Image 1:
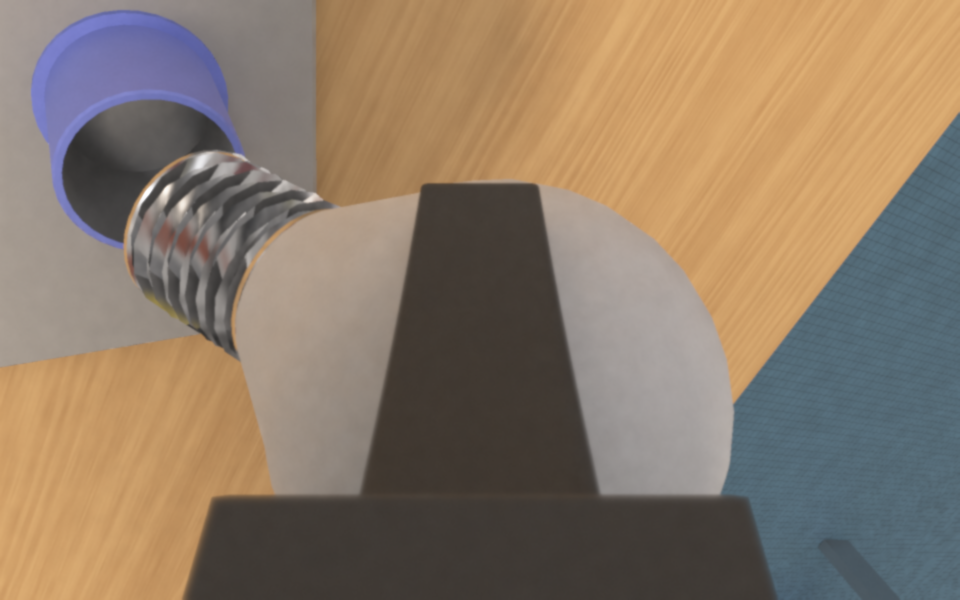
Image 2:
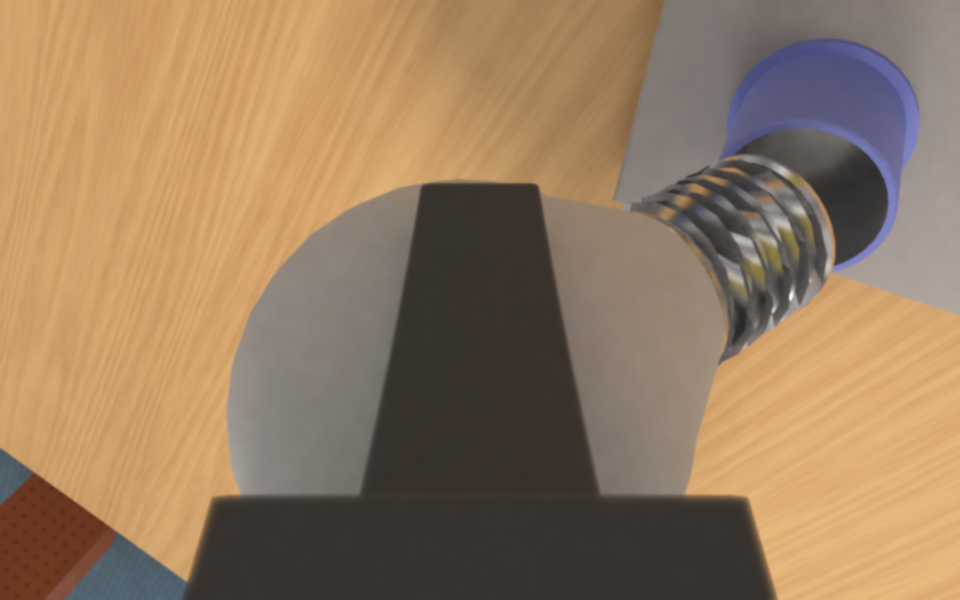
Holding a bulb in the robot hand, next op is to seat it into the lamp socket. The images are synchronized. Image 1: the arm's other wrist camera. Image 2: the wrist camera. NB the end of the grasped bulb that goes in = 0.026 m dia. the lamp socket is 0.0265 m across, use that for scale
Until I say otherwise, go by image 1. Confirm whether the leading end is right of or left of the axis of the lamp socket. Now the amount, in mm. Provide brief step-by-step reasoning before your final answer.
Leading end at (196,227), lamp socket at (153,176)
Gap along the axis ≈ 13.8 mm
Pushed straight in, it lands at (182,182)
Its miss has a component of 25.9 px right
Scale that way ≈ 6.51 px/mm
Offset = 25.9 / 6.51 = 4.0 mm
So: right, 4.0 mm

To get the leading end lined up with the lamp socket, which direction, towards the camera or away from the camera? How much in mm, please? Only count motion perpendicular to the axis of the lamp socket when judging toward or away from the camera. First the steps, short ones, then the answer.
Image 1: leading end at (196,227), lamp socket at (153,176)
Image 2: leading end at (762,231), lamp socket at (798,202)
Let g be the gap along the axis, d the offset away from image 1's camera, and s the offset to the right in image 1
s ≈ 4.0 mm
In image 1 it looks 8.6 mm out along the axis: 0.49 g + 0.87 d - 0.02 s = 8.6
In image 2 it looks 5.3 mm out along the axis: 0.51 g - 0.86 d + 0.01 s = 5.3
Solving: g = 13.9 mm, d = 2.1 mm
So: towards, 2.1 mm

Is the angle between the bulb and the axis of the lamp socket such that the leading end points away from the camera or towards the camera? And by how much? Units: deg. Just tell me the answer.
towards, 1°

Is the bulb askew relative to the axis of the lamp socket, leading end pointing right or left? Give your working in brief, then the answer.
Leading end at (196,227)
50 mm back along its center line: (445,377)
If it were straight, that would be at (271,467)
The difference has a component of 196.7 px right
At about 8.6 px/mm, that's 196.7 / 8.6 = 22.9 mm
Its back end leans asin(22.9 / 50) = 27° that way, so its leading end points left
So: left
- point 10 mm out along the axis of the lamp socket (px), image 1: (162,209)
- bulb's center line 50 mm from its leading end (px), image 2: (514,378)
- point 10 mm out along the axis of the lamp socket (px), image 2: (790,235)
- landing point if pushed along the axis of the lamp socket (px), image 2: (776,186)

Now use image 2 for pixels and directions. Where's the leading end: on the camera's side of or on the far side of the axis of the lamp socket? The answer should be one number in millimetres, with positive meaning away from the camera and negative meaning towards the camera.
-2.0

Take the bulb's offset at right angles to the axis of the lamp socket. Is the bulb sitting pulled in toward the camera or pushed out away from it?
Pulled in toward the camera, 2.0 mm.
